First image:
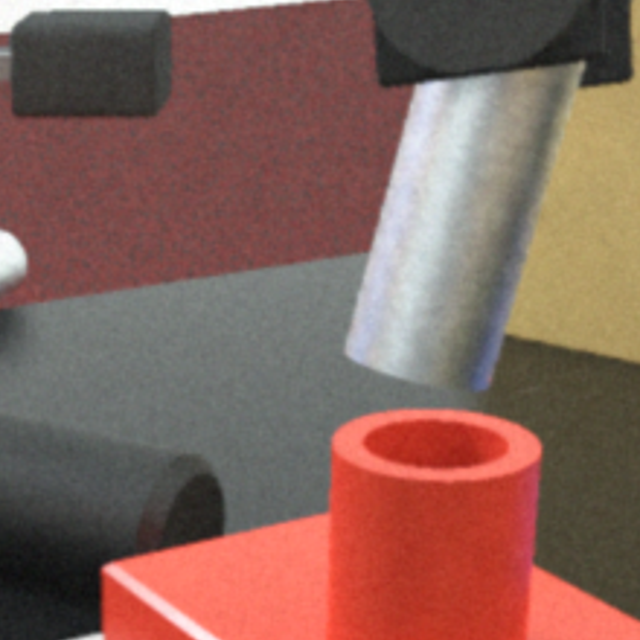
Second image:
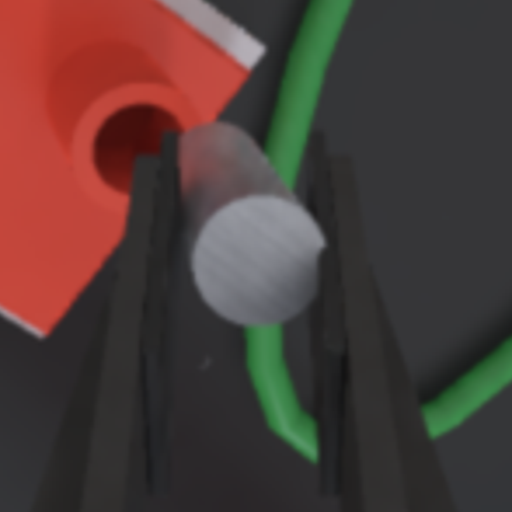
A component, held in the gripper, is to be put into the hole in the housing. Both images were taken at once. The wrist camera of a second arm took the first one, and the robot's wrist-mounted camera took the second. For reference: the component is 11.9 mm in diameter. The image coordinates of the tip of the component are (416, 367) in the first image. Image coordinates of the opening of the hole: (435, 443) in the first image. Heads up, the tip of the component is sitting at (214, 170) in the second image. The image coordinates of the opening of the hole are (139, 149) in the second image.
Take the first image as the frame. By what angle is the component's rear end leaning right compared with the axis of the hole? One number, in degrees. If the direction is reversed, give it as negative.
13
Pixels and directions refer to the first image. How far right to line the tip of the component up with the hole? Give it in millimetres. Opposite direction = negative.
1.9
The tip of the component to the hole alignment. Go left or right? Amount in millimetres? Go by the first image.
1.9 mm right
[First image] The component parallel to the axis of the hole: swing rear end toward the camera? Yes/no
Yes
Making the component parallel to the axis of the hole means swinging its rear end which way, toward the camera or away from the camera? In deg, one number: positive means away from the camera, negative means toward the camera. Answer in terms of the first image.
-8
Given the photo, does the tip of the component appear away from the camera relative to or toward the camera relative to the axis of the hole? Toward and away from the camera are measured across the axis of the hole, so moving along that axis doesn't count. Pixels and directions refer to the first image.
Toward
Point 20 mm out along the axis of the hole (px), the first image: (447, 216)
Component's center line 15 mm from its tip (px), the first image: (467, 187)
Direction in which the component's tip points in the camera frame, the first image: [-0.20, 0.93, 0.31]
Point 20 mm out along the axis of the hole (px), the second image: (177, 206)
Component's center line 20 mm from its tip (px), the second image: (230, 202)
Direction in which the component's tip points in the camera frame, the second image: [-0.10, -0.14, 0.98]
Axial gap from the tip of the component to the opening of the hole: 9.1 mm
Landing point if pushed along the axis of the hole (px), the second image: (195, 146)
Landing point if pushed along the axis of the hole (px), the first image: (411, 471)
